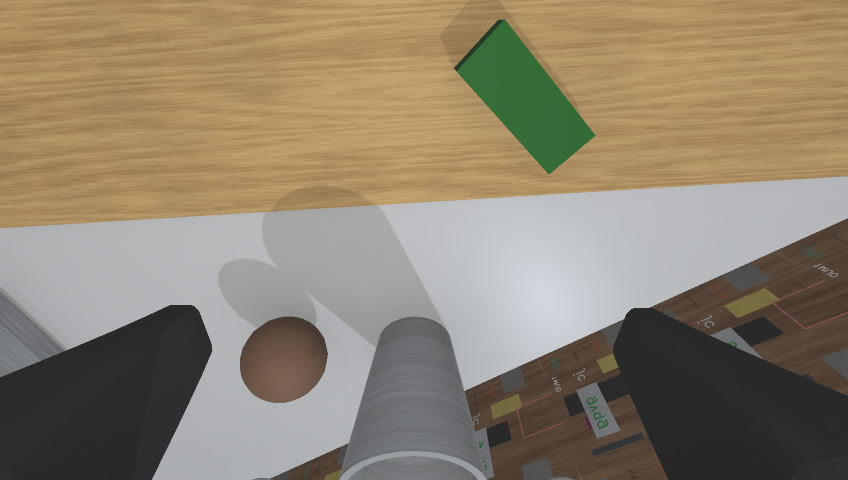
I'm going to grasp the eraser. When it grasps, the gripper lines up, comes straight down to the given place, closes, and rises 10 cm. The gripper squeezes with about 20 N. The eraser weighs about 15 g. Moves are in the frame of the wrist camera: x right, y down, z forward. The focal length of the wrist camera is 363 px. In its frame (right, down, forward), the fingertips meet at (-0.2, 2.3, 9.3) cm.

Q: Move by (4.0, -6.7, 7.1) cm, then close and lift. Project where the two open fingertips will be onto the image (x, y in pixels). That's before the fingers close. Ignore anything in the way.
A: (390, 140) and (624, 144)

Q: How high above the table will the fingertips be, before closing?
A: 0.4 cm

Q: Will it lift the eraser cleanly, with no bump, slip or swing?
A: Yes.

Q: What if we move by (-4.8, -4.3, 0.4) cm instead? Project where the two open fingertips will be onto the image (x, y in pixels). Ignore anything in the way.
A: (33, 162) and (435, 168)

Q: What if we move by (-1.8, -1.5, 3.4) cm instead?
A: (213, 261) and (517, 264)

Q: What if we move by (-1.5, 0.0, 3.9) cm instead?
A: (229, 301) and (521, 304)

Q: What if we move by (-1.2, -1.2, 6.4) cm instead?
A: (268, 264) and (514, 267)

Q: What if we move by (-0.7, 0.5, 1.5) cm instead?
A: (211, 333) and (567, 335)

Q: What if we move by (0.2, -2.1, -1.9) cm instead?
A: (158, 247) and (680, 252)
